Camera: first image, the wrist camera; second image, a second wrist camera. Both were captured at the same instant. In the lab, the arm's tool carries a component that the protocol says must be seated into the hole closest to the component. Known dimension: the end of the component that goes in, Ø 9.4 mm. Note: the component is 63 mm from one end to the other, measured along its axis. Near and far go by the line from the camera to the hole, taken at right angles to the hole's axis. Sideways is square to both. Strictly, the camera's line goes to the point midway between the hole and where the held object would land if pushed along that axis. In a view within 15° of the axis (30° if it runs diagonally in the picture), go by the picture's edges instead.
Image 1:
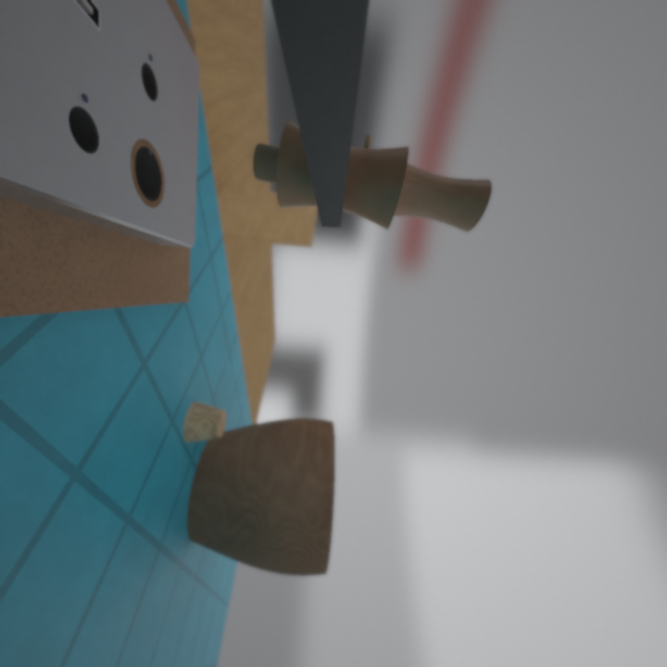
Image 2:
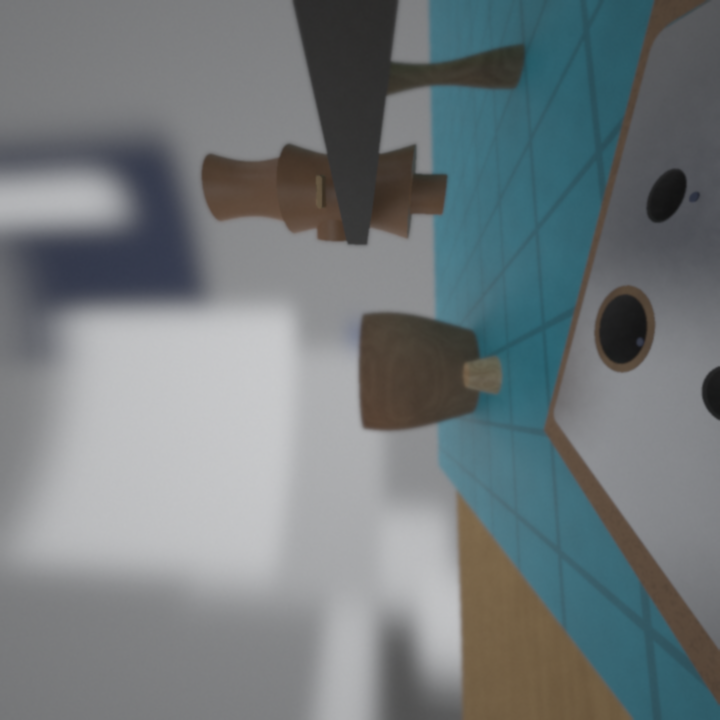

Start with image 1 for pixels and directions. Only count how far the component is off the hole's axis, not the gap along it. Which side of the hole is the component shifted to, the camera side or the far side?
The camera side, 4 mm.
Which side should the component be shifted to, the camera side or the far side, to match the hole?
The far side, 4 mm.
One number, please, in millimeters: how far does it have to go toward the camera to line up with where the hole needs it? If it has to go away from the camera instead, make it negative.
-4 mm
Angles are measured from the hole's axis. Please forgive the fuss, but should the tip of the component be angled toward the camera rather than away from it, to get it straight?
Yes
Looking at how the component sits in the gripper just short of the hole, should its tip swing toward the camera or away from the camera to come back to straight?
Its tip should swing 6° toward the camera.
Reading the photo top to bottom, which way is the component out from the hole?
Toward the bottom
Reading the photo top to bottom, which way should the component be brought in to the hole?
Toward the top
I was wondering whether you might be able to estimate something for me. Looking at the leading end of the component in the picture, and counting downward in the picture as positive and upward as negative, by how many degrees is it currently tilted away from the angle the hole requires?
-4°
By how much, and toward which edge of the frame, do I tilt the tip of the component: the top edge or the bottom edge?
4° toward the bottom edge
